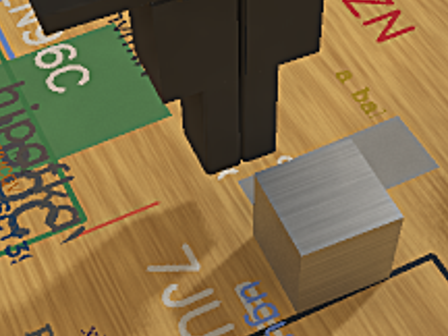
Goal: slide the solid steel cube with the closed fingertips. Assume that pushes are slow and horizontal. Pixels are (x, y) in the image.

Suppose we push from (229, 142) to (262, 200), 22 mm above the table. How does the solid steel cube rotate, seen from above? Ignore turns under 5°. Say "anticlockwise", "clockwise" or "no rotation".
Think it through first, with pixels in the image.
In the image, it goes mostly down.
The center of mass is at (323, 226). Projected to the push's height, it's at (325, 213).
The push's line passes left of the center of mass.
Pushing down, left of the center of mass, turns it counterclockwise.
Answer: anticlockwise
